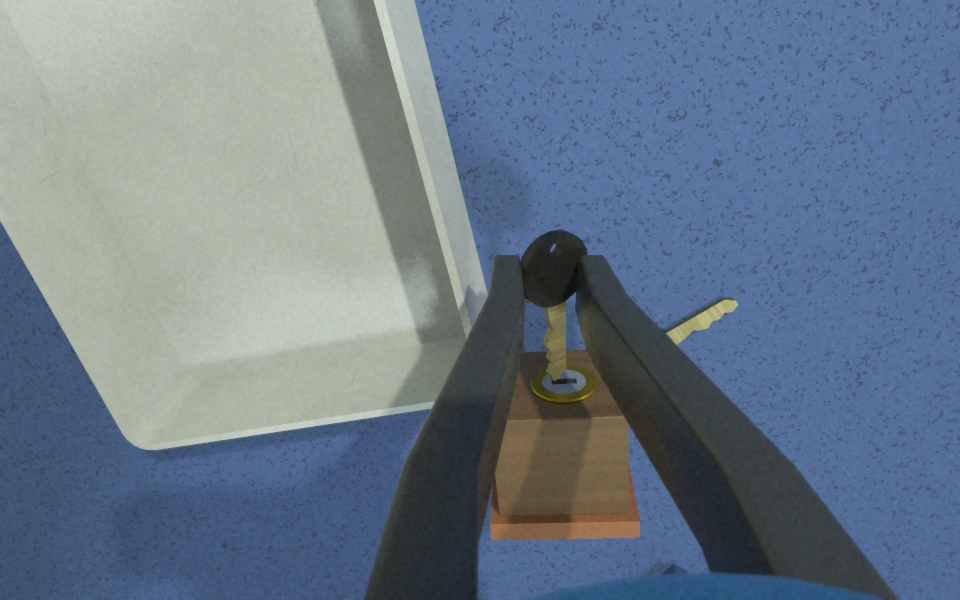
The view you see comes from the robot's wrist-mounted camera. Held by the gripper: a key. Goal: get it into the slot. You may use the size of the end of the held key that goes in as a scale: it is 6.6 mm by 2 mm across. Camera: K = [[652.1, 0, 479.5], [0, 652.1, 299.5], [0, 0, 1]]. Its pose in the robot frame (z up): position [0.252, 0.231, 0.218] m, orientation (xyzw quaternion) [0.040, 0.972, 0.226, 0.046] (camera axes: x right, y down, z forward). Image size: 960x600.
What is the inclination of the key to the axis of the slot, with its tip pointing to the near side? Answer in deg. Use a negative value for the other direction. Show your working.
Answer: Tip at (554, 377)
30 mm back along its center line: (553, 287)
If it were straight, that would be at (549, 283)
The difference has a component of 3.8 px to the near side
At about 1.6 px/mm, that's 3.8 / 1.6 = 2.4 mm
Its tail end leans asin(2.4 / 30) = 5° that way, so its tip points to the far side
Answer: -5

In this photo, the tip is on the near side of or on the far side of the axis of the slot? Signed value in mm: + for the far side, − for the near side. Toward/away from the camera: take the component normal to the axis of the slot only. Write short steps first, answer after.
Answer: Tip at (554, 377), slot at (564, 381)
Gap along the axis ≈ 2.7 mm
Pushed straight in, it lands at (555, 385)
Its miss has a component of 4.2 px to the near side
Scale that way ≈ 1.92 px/mm
Offset = 4.2 / 1.92 = 2.2 mm
Answer: -2.2

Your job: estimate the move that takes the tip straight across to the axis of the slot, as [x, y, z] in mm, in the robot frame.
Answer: [-2.6, 0.0, -2.2]

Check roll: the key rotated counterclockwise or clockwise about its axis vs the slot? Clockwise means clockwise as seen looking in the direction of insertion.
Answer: Counterclockwise

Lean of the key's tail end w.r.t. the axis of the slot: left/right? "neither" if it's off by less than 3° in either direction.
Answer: neither

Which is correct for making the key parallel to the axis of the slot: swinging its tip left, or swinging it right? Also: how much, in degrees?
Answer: Right, 2°

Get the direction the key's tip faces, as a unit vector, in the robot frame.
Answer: [0.03, 1.00, -0.08]

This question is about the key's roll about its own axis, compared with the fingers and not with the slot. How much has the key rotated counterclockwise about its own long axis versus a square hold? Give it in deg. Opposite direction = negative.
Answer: 31

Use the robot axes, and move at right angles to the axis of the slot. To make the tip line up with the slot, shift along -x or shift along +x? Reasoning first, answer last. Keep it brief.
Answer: Move right ≈ 2.6 mm, along [-1.00, 0.00, 0.01]
Move to the far side ≈ 2.2 mm, along [-0.01, 0.00, -1.00]
x: 2.6 × -1.0 + 2.2 × -0.01 = -2.6 mm
Answer: -x

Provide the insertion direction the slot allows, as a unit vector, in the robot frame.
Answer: [0.00, 1.00, 0.00]
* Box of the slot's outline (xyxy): [551, 378, 577, 384]
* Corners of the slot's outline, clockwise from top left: (551, 379), (576, 378), (577, 383), (551, 384)
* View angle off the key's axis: 52°
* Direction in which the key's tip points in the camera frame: [0.07, 0.86, 0.51]
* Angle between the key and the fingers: 87°
